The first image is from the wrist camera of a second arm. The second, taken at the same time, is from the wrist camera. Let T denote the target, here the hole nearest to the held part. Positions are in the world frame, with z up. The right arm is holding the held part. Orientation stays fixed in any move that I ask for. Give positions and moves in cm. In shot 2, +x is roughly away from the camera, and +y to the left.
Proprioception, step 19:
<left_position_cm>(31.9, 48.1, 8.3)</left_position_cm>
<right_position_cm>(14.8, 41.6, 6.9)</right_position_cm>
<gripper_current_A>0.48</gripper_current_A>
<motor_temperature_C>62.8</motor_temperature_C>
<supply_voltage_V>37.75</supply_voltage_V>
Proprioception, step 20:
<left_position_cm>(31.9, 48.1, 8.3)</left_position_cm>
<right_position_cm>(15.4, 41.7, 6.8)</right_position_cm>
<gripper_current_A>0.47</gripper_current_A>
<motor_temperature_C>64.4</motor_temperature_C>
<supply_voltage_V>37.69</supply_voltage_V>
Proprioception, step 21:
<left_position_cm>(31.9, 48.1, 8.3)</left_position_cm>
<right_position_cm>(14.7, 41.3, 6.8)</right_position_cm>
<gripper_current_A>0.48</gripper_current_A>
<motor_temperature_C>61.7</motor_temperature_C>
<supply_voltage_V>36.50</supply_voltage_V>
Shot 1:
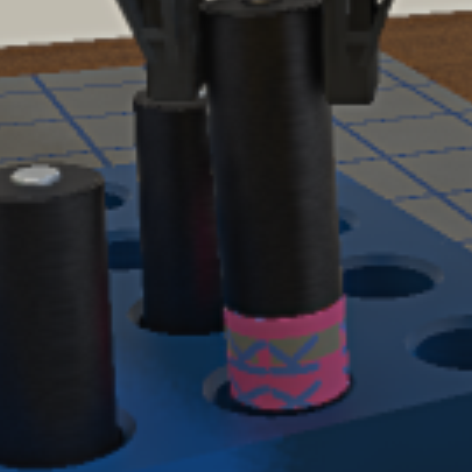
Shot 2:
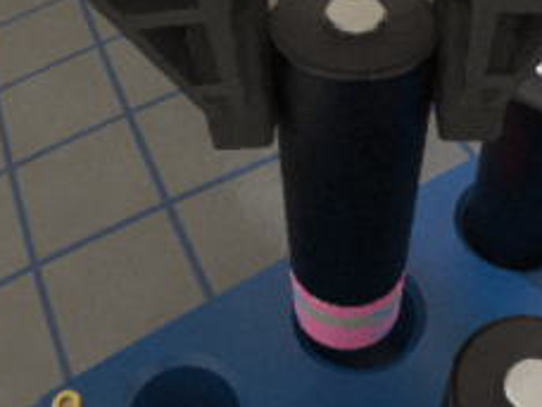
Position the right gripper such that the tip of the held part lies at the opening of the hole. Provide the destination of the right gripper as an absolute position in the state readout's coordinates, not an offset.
(14.5, 41.1, 6.7)
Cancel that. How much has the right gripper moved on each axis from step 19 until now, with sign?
(-0.1, -0.3, -0.1)
